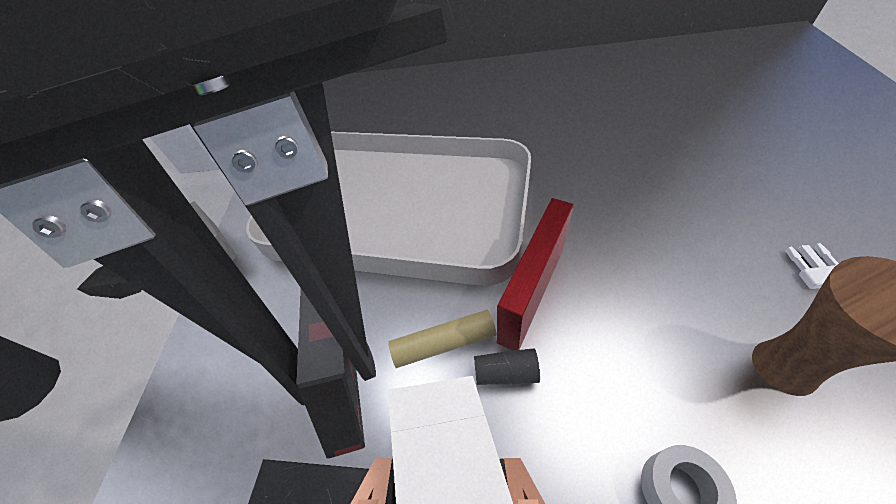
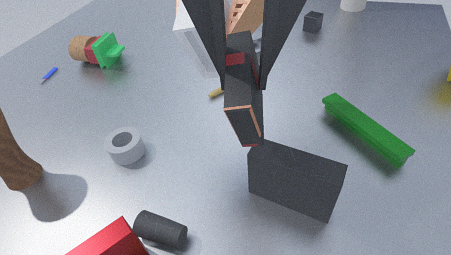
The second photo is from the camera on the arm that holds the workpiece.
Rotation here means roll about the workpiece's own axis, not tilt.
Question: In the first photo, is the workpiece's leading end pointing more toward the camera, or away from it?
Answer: Toward
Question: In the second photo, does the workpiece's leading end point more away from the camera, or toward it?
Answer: Away
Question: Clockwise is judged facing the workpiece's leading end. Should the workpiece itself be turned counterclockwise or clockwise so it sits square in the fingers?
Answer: Counterclockwise
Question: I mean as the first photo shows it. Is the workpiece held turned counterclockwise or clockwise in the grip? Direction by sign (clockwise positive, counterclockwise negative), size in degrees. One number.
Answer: 12
